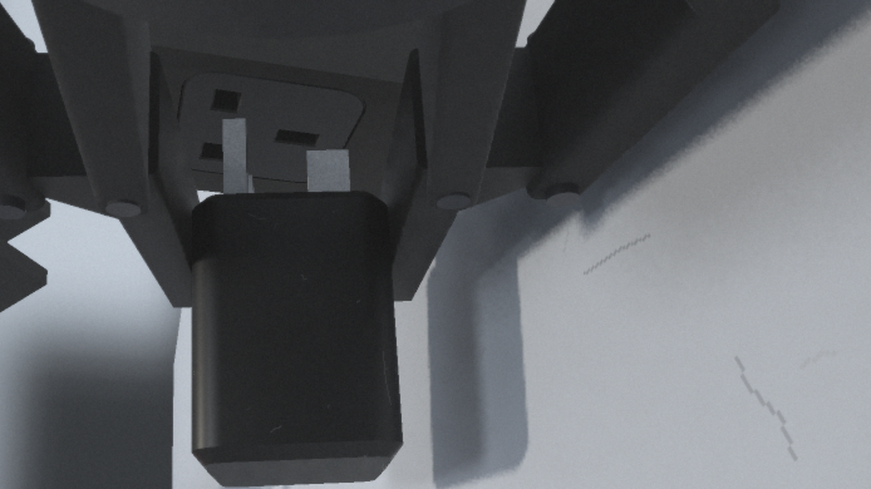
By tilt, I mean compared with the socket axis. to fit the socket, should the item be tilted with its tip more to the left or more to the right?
right

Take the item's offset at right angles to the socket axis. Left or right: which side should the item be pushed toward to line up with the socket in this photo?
left

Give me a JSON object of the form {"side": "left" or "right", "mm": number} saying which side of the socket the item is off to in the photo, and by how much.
{"side": "right", "mm": 5.2}

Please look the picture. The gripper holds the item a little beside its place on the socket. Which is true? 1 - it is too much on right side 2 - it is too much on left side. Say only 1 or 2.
1

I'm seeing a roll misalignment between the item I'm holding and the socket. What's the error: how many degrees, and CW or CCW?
12° CCW

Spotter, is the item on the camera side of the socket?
Yes

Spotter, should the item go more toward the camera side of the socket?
No
